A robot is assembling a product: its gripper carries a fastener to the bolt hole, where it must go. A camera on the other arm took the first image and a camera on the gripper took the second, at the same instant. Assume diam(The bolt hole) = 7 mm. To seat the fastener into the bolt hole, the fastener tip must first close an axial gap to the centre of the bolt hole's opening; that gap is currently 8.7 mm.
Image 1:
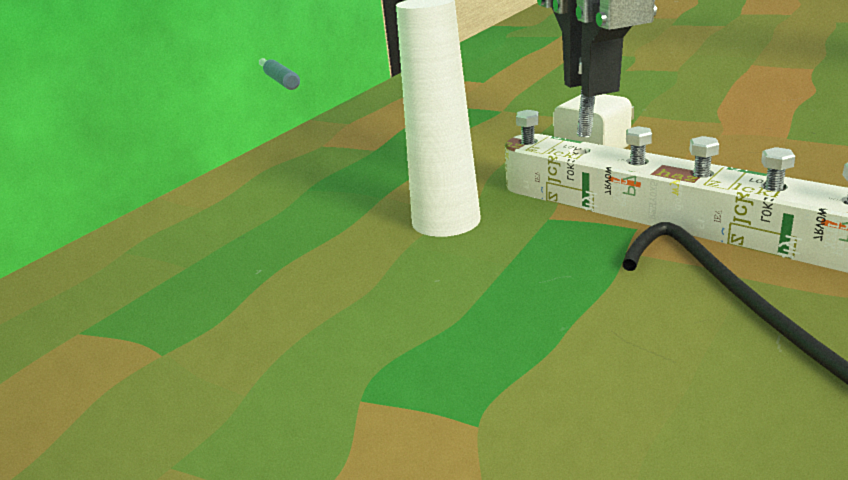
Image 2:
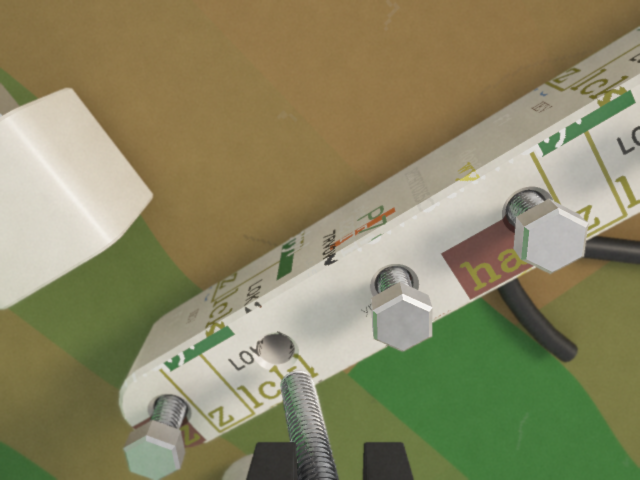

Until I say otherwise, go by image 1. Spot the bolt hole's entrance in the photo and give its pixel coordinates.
(579, 150)
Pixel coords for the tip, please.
(583, 134)
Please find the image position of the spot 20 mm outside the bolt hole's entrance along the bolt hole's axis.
(580, 104)
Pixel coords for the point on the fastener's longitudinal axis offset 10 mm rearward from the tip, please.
(586, 112)
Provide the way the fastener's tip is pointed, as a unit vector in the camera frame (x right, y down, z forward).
[0.04, 0.78, 0.62]
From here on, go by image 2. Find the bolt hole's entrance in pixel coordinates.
(275, 351)
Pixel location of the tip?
(296, 383)
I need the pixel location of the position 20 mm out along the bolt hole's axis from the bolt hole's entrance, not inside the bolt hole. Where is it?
(265, 427)
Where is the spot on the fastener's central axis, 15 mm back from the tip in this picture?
(310, 445)
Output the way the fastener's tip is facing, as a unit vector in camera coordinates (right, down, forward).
[-0.19, -0.41, 0.89]
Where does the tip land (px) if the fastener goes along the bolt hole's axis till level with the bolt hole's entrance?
(299, 353)
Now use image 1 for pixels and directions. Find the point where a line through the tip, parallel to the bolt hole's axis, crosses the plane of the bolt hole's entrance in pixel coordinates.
(583, 154)
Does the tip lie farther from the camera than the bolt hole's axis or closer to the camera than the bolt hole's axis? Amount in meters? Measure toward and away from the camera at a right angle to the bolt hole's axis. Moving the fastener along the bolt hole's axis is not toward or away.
0.004 m closer
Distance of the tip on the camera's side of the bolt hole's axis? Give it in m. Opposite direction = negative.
0.004
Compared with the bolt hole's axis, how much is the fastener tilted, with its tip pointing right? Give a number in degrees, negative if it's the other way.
-5
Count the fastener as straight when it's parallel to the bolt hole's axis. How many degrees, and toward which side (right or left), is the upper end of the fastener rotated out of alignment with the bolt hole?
5° to the right
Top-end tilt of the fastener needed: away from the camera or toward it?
The top end needs tilting 10° away from the camera.
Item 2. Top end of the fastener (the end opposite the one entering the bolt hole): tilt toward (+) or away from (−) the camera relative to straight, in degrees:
10°
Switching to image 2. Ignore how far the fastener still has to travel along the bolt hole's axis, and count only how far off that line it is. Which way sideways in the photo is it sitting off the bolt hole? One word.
right
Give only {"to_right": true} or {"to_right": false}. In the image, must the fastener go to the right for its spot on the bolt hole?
{"to_right": false}
